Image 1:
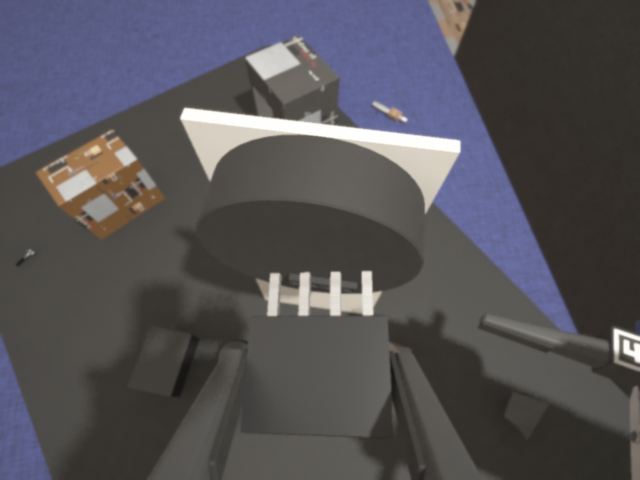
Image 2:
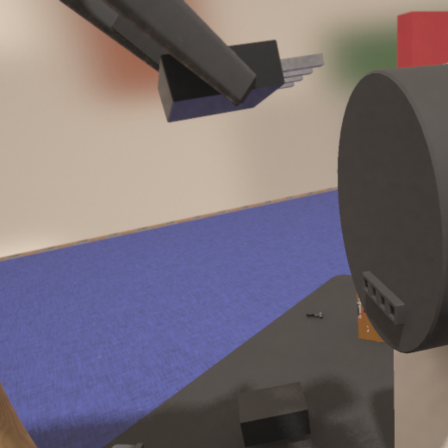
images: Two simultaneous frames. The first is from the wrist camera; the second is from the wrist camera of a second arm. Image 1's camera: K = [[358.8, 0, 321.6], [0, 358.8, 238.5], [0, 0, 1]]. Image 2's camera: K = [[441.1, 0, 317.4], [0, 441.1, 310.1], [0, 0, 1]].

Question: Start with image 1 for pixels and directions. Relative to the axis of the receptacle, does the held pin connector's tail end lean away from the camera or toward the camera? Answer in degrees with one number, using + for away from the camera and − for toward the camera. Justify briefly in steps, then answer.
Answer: If it were straight, the held pin connector would be seen about 70° from end-on
It's seen about 74° from end-on
Its tail end leans 74 - 70 = 4° away from the camera, so its leading end points toward the camera
=> 4
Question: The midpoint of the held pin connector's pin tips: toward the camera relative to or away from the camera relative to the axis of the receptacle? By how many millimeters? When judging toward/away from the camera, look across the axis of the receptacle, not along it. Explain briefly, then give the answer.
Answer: Image 1: leading end at (320, 273), receptacle at (322, 286)
Image 2: leading end at (305, 71), receptacle at (377, 297)
Let g be the gap along the axis, d the offset away from image 1's camera, and s the offset to the right in image 1
s ≈ -1.2 mm
In image 1 it looks -3.3 mm out along the axis: 0.95 g + 0.3 d = -3.3
In image 2 it looks -62.2 mm across the axis (down is positive): 0.88 d + 0.48 s = -62.2
Solving: g = 18.6 mm, d = -70.0 mm
=> Toward, 70.0 mm
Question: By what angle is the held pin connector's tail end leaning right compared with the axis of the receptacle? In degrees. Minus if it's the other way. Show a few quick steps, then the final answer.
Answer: Leading end at (320, 273)
30 mm back along its center line: (318, 398)
If it were straight, that would be at (301, 397)
The difference has a component of 16.5 px right
At about 4.37 px/mm, that's 16.5 / 4.37 = 3.8 mm
Its tail end leans asin(3.8 / 30) = 7° that way, so its leading end points left
=> 7
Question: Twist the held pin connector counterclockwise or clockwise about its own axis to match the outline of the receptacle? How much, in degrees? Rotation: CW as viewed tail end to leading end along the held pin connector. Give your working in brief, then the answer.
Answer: Across its leading end, its midline runs from (271, 274) to (371, 272)
Matched to the receptacle, that would run from (270, 272) to (370, 274)
So it's rolled about 8° counterclockwise
=> Clockwise, 8 degrees
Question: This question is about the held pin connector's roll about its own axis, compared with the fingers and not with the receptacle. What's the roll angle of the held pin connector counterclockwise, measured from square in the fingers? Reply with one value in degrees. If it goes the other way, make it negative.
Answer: 8
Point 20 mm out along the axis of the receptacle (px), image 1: (315, 330)
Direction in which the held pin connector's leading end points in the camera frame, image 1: [0.02, -0.93, 0.37]
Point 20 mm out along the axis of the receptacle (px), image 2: (321, 307)
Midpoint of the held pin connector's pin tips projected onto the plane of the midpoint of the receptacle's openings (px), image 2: (372, 66)
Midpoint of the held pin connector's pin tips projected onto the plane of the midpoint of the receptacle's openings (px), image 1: (330, 211)
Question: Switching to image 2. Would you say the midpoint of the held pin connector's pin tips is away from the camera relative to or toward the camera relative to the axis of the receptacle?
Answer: Toward
